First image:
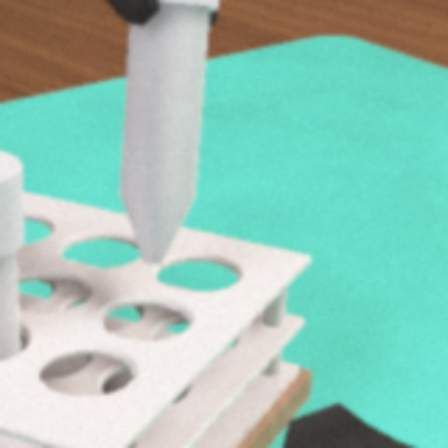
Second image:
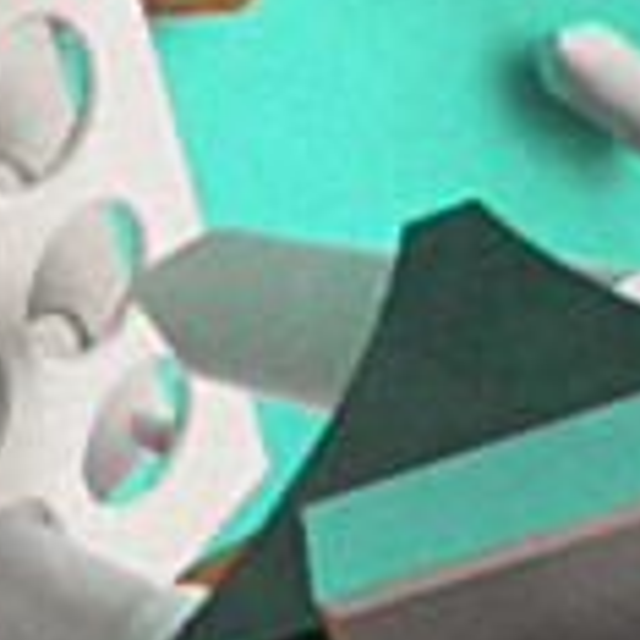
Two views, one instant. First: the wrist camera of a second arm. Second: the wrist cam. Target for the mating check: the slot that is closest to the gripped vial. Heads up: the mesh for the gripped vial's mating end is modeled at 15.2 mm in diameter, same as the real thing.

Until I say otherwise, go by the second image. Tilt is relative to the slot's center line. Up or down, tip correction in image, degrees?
Up 5°
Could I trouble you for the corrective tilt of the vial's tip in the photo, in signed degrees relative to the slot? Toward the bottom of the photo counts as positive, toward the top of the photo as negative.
-5°
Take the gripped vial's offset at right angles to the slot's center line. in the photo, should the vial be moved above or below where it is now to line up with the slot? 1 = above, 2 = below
2
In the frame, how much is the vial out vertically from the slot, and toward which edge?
2 mm, toward the top edge
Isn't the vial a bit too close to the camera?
Yes
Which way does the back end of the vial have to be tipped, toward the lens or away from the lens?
Away from the lens
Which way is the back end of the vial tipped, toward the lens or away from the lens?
Toward the lens
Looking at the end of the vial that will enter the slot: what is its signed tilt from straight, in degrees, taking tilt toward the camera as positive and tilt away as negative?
-19°
